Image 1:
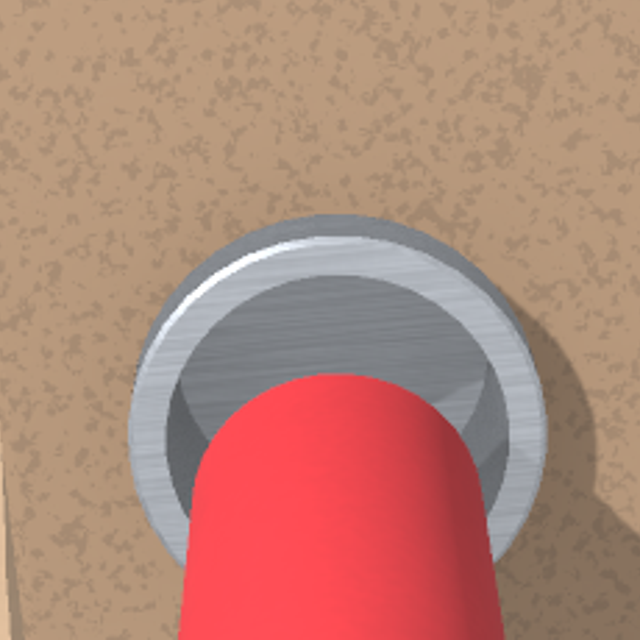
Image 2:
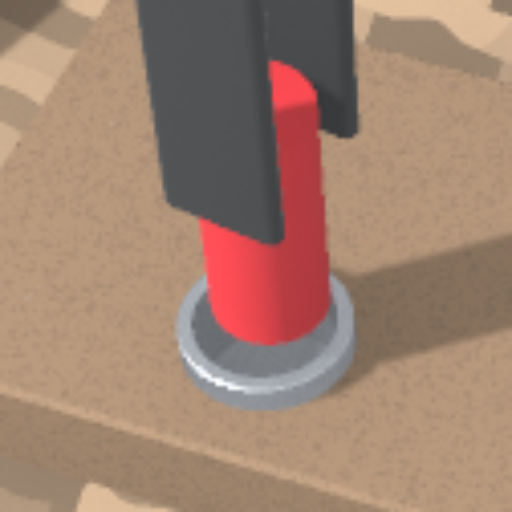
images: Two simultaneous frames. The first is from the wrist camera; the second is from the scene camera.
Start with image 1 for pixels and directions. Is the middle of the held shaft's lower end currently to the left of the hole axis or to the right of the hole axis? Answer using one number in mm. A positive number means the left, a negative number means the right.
0.3
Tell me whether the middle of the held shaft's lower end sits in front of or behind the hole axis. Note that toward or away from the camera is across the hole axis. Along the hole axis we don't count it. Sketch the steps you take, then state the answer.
Image 1: tip at (337, 509), hole at (337, 439)
Image 2: tip at (270, 296), hole at (264, 320)
Let g be the gap along the axis, d the offset away from image 1's camera, and s the offset to the right in image 1
s ≈ -0.3 mm
In image 1 it looks 4.3 mm out along the axis: 0.39 g + 0.92 d = 4.3
In image 2 it looks 3.4 mm out along the axis: 0.65 g - 0.41 d + 0.64 s = 3.4
Solving: g = 6.7 mm, d = 1.8 mm
=> Behind
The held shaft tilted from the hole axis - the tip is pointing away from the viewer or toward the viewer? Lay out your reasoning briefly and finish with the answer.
If it were straight, the held shaft would be seen about 24° from end-on
It's seen about 27° from end-on
Its rear end leans 27 - 24 = 3° away from the viewer, so its tip points toward the viewer
=> Toward
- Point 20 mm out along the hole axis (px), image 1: (346, 577)
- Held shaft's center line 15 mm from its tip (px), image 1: (340, 632)
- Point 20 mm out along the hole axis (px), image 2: (251, 231)
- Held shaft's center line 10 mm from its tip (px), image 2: (266, 254)
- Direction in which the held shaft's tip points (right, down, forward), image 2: [-0.03, 0.48, 0.88]
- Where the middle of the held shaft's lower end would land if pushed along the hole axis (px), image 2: (275, 324)
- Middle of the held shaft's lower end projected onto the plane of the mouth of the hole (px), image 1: (335, 466)
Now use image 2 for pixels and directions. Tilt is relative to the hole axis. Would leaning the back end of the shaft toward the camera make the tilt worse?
Yes
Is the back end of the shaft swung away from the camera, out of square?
No
